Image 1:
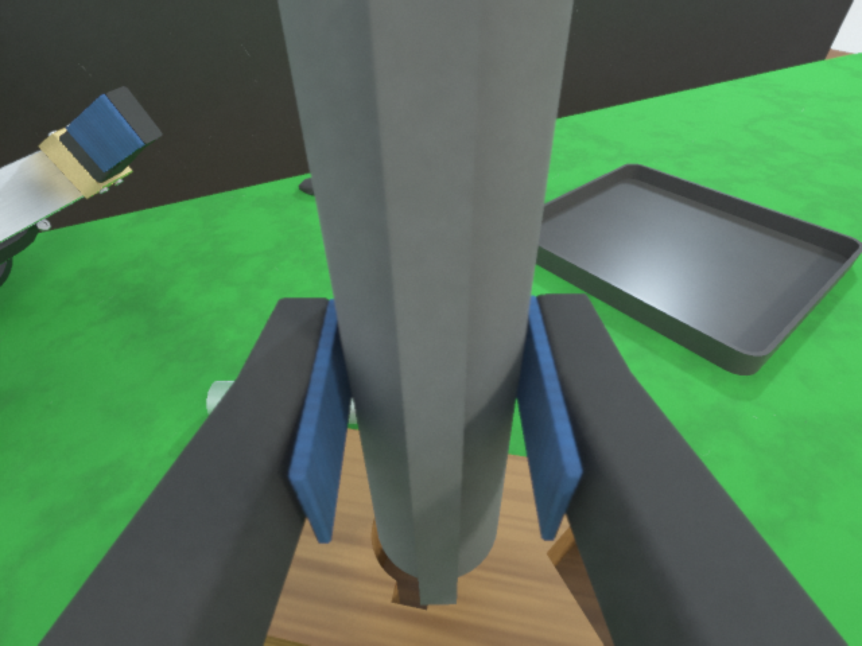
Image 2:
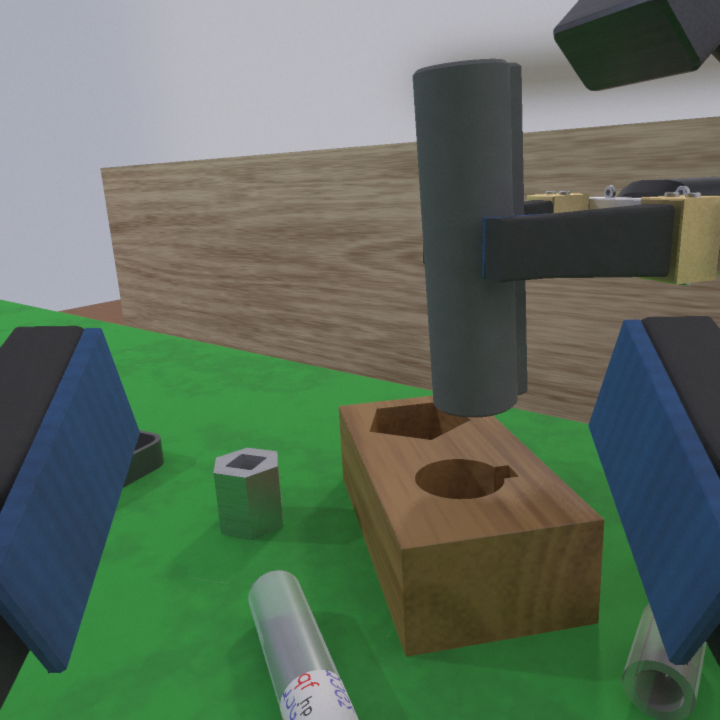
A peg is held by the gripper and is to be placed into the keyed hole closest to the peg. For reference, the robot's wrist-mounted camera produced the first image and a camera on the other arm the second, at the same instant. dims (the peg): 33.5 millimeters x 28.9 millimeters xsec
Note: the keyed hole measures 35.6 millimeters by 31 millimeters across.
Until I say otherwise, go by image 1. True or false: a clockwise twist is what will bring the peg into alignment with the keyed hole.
True
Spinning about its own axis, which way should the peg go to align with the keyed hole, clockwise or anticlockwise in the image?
It should go clockwise.
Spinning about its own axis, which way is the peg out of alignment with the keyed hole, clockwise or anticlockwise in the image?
It's out anticlockwise.
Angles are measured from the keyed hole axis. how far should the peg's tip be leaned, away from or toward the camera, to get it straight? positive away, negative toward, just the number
+3°
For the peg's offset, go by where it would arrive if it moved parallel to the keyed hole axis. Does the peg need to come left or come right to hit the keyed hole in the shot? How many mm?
Left, 3 mm
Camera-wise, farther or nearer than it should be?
Nearer
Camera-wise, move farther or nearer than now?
Farther
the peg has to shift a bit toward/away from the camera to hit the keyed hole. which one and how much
away, 9 mm
